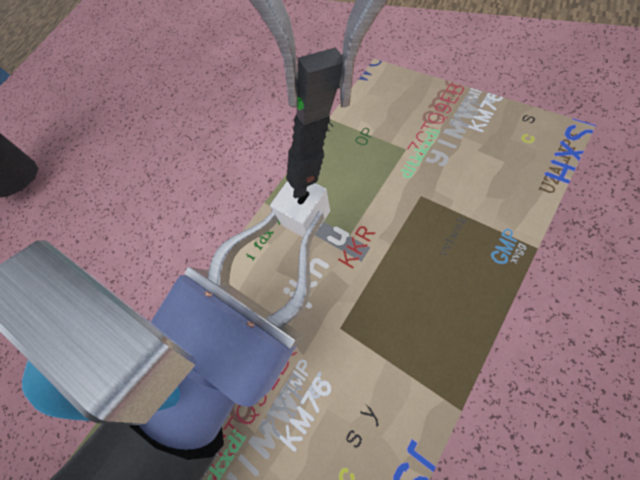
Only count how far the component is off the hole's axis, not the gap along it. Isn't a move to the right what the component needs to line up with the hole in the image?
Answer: Yes
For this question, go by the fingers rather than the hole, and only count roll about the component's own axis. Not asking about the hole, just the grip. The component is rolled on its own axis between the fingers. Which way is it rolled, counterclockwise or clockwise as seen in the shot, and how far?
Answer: Counterclockwise, 31°
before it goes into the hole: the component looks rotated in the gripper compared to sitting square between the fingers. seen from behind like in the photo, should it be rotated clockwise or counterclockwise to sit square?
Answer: clockwise
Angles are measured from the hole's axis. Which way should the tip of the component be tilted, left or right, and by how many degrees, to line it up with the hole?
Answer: Right, 15 degrees
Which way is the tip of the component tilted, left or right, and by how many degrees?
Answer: Left, 15 degrees
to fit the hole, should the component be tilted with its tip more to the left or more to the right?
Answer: right
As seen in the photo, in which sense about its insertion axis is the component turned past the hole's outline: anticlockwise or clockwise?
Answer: clockwise
